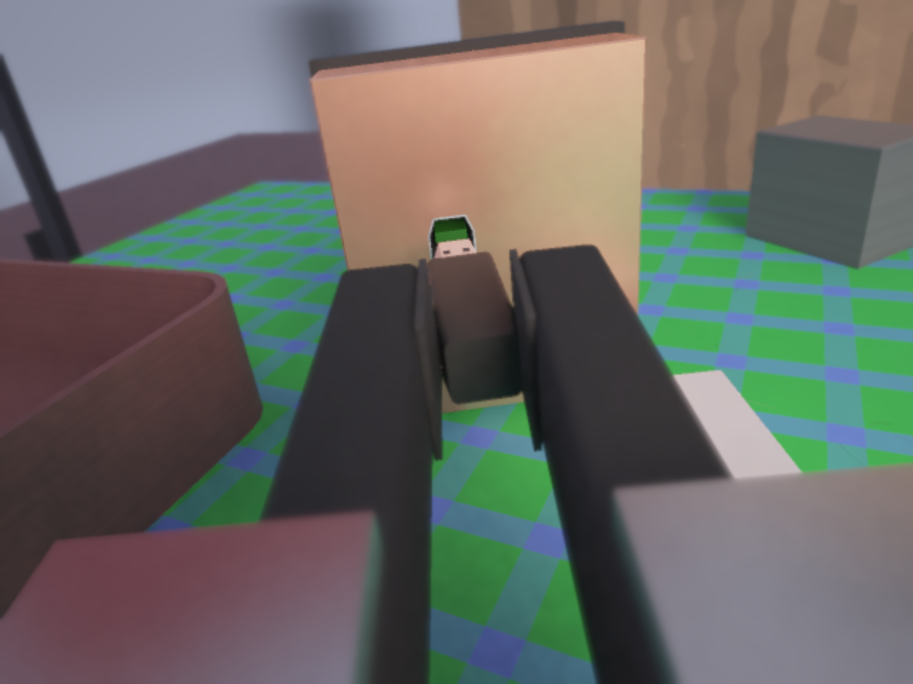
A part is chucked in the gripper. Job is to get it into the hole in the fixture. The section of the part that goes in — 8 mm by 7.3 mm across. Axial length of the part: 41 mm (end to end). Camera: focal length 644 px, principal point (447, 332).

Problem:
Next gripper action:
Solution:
It's lined up and straight, so slide it straight in.
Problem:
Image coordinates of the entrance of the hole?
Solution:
(451, 237)
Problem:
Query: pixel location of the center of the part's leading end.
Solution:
(455, 258)
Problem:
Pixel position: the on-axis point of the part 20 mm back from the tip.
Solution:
(467, 303)
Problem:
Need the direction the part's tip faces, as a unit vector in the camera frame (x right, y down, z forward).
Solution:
[-0.08, -0.46, 0.89]
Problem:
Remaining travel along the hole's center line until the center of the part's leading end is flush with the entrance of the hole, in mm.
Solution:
11.6 mm
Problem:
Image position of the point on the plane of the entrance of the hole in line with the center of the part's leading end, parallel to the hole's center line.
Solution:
(450, 238)
